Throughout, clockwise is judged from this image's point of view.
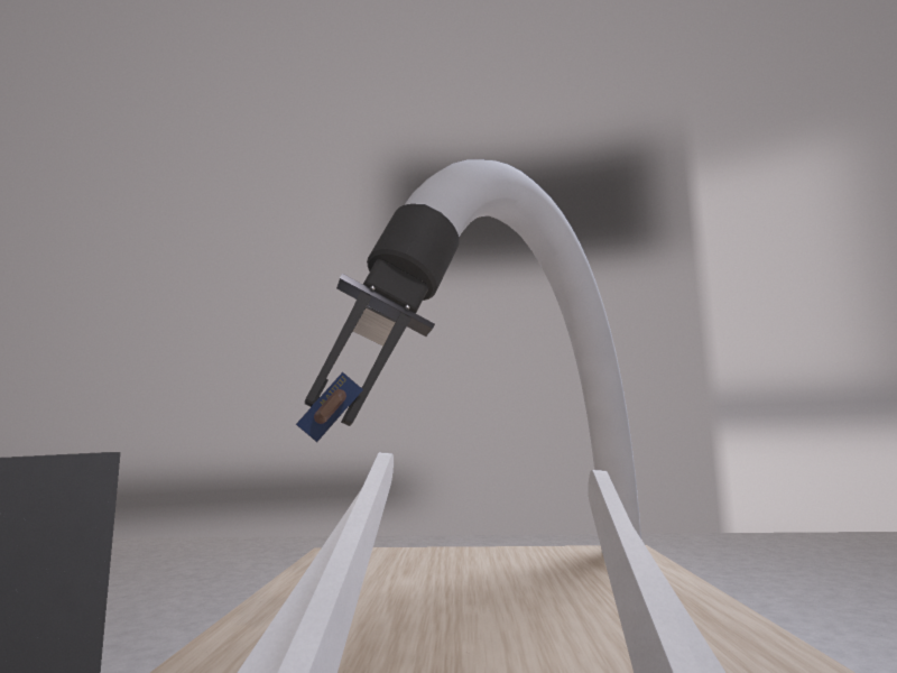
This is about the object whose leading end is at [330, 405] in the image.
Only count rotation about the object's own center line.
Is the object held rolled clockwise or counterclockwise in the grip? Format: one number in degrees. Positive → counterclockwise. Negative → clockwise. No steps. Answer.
-13
